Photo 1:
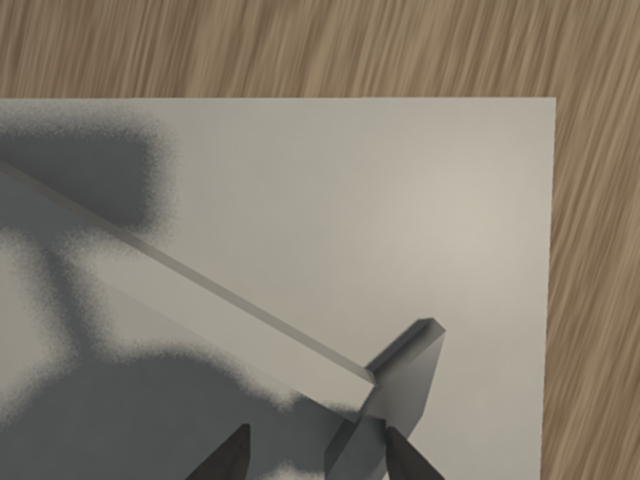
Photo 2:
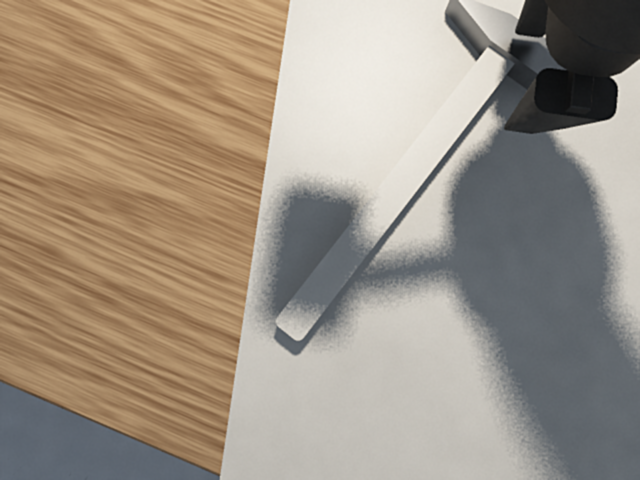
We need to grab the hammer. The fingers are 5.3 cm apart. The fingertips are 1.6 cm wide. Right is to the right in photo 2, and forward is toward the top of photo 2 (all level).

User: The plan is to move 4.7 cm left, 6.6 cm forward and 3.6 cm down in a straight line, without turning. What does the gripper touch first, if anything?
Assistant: The hammer
